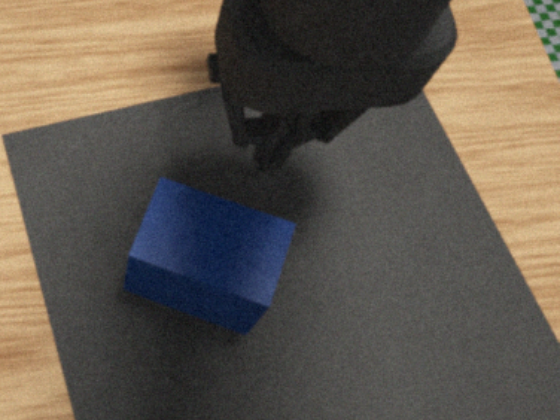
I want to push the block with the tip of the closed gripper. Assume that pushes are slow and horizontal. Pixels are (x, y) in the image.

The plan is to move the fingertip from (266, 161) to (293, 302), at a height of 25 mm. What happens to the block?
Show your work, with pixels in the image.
In the image, it goes mostly down.
The center of mass is at (204, 258).
The push's line passes right of the center of mass.
Pushing down, right of the center of mass, turns it clockwise.
Answer: It slides, and turns clockwise by about 40° (seen from above).
